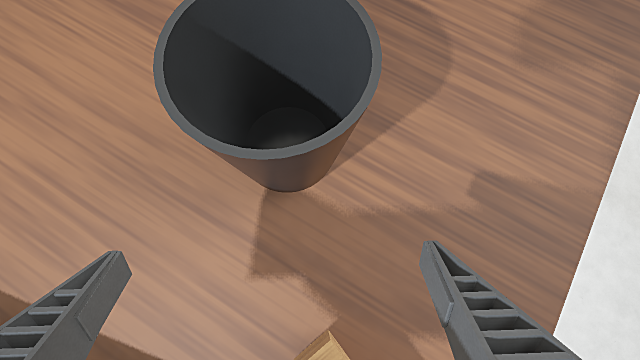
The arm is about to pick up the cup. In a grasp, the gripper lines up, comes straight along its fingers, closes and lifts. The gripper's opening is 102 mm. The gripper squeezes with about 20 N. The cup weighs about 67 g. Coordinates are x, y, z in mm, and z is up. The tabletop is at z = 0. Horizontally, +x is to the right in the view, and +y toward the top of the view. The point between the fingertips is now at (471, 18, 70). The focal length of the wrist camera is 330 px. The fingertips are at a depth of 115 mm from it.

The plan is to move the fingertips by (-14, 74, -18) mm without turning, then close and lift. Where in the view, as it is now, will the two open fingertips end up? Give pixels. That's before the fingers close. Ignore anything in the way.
(147, 101) and (366, 96)

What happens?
It's held firmly, and lifts cleanly.

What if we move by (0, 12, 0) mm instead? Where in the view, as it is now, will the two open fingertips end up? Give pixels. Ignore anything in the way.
(133, 228) and (417, 220)

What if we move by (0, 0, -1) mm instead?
(129, 262) and (419, 253)

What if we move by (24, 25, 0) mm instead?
(204, 191) and (478, 183)

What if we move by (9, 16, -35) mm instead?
(195, 231) and (414, 224)

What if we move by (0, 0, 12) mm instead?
(107, 260) and (431, 249)

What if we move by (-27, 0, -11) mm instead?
(71, 264) and (342, 255)

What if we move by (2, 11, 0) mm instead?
(138, 230) and (423, 221)
